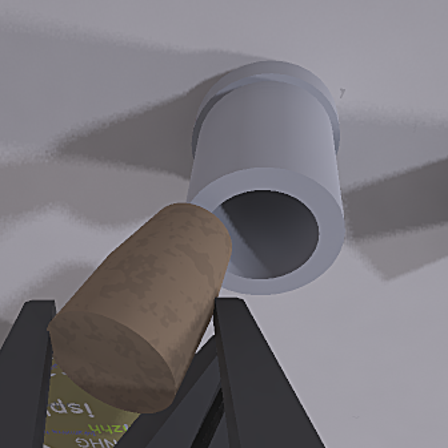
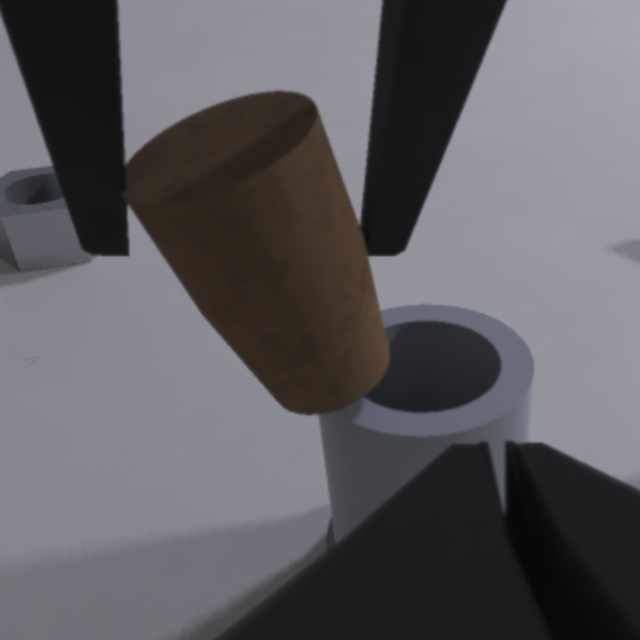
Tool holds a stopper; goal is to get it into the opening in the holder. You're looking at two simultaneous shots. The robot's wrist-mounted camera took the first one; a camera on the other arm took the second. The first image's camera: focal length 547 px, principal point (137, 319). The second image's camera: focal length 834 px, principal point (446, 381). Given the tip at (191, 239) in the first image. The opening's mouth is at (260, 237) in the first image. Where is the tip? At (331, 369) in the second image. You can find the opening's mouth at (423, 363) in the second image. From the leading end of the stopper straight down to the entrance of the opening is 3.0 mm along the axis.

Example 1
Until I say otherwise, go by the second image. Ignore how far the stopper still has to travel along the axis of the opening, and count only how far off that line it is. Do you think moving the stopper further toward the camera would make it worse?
Yes

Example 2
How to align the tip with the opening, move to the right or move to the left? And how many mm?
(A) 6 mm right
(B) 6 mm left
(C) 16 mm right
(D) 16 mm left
C

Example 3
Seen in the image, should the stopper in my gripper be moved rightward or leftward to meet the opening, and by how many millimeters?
Rightward, 16 mm

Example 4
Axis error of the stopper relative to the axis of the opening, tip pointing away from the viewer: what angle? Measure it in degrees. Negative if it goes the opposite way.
+4

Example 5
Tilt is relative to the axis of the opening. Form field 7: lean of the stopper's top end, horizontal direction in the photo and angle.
Left, 15°

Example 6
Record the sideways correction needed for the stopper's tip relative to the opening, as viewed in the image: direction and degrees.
Left, 15°
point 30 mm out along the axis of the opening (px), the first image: (256, 327)
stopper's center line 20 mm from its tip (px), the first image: (157, 291)
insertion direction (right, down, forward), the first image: [0.17, -0.72, 0.67]
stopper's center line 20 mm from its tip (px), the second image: (284, 277)
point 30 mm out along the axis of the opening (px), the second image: (419, 208)
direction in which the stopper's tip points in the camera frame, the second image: [0.27, 0.70, 0.66]
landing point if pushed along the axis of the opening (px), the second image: (332, 383)
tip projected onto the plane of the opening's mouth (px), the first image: (192, 232)
